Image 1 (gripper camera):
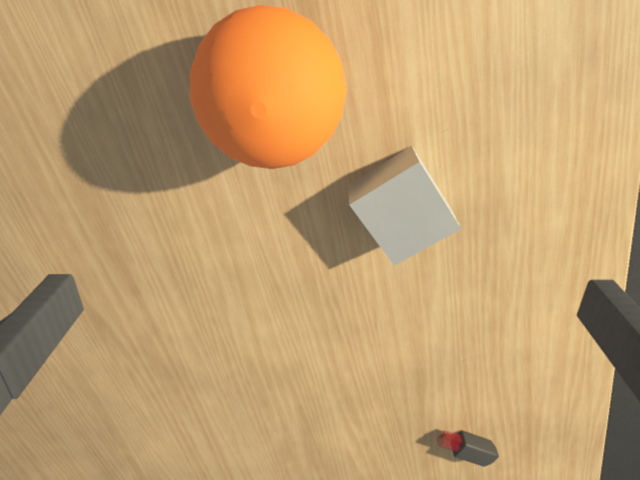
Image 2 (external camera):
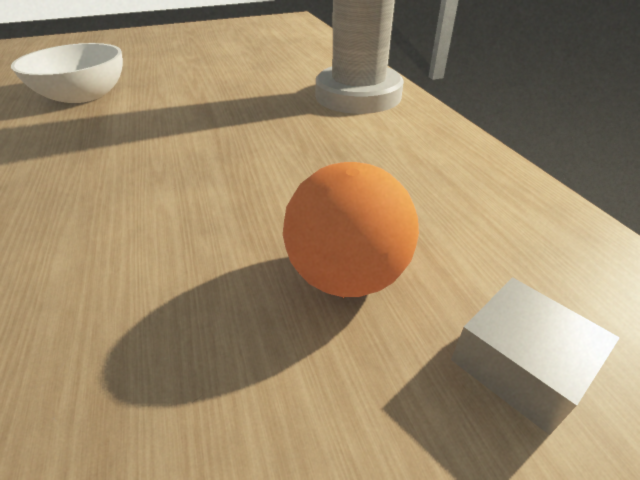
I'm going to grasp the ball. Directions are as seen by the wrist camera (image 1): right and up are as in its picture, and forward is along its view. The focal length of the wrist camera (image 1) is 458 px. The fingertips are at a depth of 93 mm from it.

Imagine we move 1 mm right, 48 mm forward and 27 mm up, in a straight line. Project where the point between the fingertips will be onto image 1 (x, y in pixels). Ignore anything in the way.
(328, 187)

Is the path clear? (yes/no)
yes

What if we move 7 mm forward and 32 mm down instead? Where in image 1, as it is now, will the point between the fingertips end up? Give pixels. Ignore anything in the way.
(327, 438)

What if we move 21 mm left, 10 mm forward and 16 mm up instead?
(232, 216)

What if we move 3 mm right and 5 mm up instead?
(343, 270)

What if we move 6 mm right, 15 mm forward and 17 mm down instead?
(350, 357)
